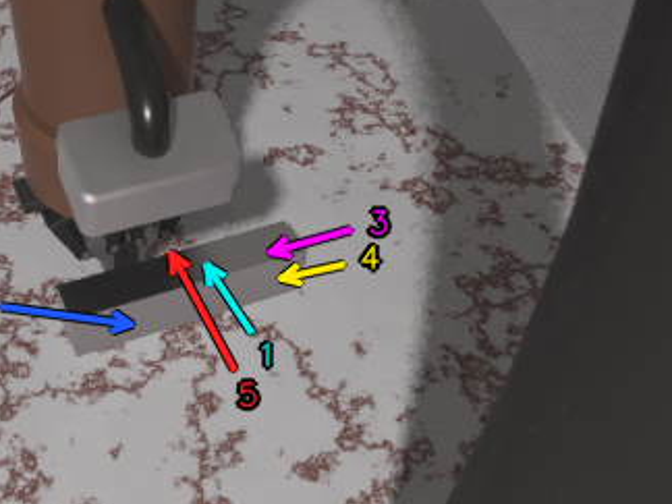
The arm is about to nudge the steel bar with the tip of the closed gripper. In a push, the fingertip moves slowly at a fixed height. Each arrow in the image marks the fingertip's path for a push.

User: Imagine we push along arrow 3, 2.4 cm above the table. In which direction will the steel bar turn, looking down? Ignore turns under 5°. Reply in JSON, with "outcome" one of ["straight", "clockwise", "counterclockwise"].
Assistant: {"outcome": "straight"}
